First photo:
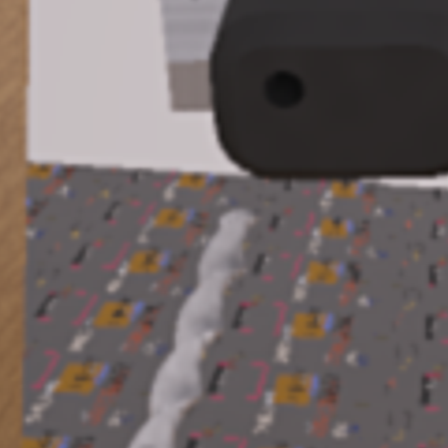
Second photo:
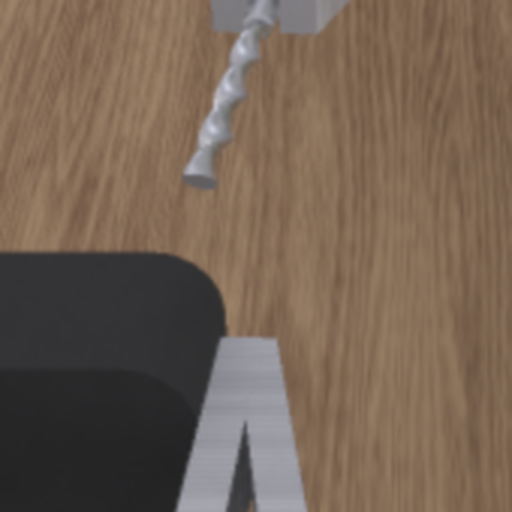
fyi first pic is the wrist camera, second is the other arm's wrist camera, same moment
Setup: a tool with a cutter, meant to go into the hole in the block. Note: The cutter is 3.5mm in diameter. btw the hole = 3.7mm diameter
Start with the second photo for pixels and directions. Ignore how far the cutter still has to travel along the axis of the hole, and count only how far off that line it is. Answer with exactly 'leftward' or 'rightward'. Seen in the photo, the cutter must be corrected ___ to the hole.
leftward

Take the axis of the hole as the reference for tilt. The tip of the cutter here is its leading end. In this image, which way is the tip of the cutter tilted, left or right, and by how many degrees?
Left, 3.0 degrees

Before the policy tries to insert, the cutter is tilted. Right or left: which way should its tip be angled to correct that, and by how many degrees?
Right, 3.0 degrees

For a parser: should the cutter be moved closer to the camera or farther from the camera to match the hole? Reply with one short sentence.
It should be moved closer to the camera.
